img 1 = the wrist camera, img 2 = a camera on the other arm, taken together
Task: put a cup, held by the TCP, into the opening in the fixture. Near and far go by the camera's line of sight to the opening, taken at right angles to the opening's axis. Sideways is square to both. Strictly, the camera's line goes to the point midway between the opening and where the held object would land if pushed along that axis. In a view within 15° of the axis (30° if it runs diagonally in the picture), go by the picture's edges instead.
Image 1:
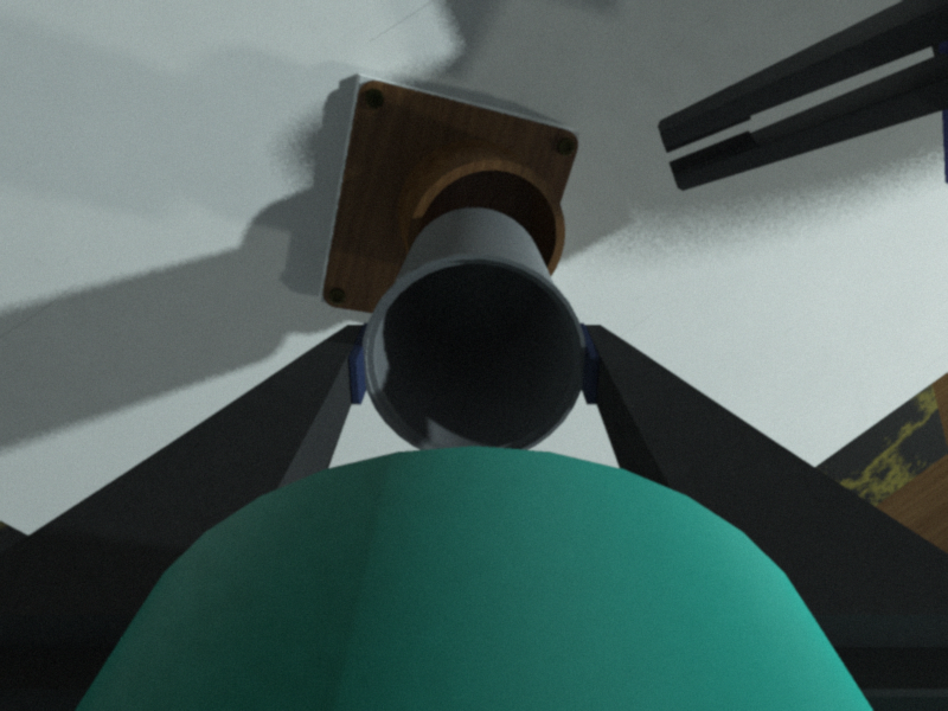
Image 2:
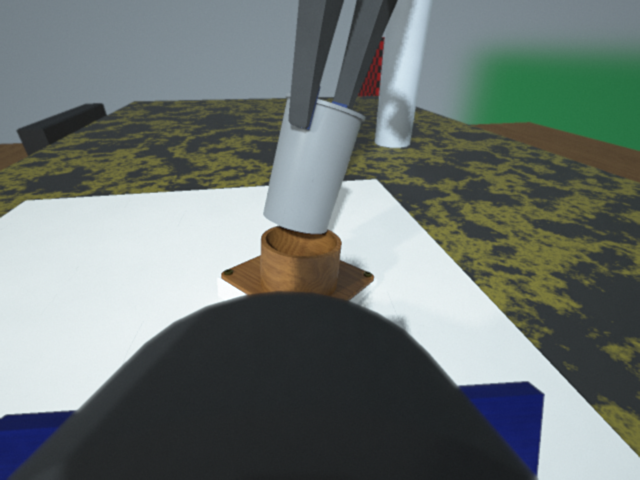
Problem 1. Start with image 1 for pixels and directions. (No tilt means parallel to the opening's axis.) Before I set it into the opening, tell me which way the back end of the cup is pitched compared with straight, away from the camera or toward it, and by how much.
Toward the camera by 11.8°
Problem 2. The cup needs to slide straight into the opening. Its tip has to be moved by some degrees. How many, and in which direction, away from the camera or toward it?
11.8 degrees, toward the camera.
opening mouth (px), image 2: (301, 239)
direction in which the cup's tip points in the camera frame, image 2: [-0.27, 0.92, 0.29]
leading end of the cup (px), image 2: (295, 221)
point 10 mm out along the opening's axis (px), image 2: (302, 225)
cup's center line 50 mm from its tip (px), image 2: (314, 148)
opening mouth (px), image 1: (488, 241)
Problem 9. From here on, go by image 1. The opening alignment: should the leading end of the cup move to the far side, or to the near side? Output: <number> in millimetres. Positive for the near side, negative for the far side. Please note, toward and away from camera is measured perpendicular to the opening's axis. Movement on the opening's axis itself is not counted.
4.3
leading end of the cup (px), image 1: (473, 276)
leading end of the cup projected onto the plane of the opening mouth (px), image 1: (468, 266)
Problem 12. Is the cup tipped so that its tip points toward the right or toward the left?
Its tip points toward the right.
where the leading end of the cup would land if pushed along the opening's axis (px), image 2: (294, 232)
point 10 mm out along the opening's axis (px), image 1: (494, 252)
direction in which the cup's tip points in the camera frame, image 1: [0.00, -0.37, 0.93]
